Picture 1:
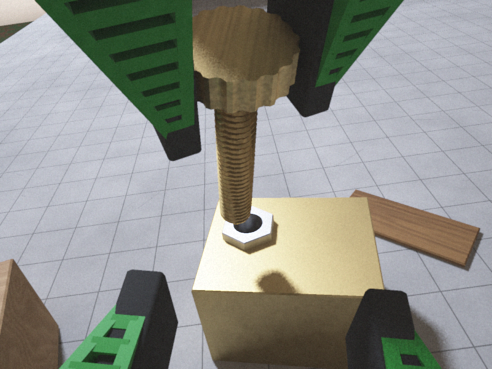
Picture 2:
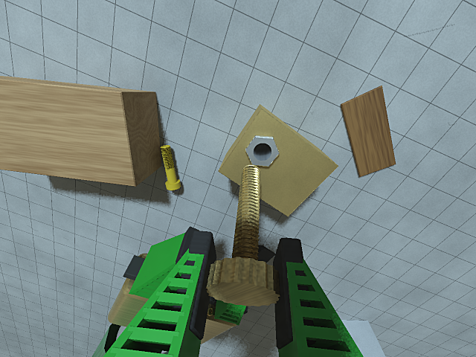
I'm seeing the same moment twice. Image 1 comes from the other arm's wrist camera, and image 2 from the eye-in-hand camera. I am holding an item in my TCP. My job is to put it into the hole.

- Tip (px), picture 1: (235, 211)
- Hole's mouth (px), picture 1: (247, 223)
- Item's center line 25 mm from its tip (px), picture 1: (235, 160)
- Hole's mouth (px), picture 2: (262, 152)
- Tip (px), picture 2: (251, 171)
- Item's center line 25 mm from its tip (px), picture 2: (248, 208)
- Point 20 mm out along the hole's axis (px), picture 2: (263, 163)
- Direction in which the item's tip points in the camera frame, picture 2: [0.10, -0.71, 0.70]
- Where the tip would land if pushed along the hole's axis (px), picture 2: (251, 163)
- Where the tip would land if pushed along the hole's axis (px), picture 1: (240, 241)
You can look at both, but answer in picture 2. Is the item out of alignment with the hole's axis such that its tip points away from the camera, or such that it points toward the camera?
Toward
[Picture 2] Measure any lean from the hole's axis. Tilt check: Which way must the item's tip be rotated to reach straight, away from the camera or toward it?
The tip must be rotated 19° away from the camera.
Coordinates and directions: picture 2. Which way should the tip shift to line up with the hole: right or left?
Right
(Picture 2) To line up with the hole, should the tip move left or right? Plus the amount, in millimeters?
6.6 mm right
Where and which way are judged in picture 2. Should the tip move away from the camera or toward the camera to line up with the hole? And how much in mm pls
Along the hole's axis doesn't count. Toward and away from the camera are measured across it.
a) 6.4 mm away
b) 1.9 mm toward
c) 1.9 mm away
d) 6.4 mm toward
d
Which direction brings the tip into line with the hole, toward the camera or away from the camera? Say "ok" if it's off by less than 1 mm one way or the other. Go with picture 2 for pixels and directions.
Toward
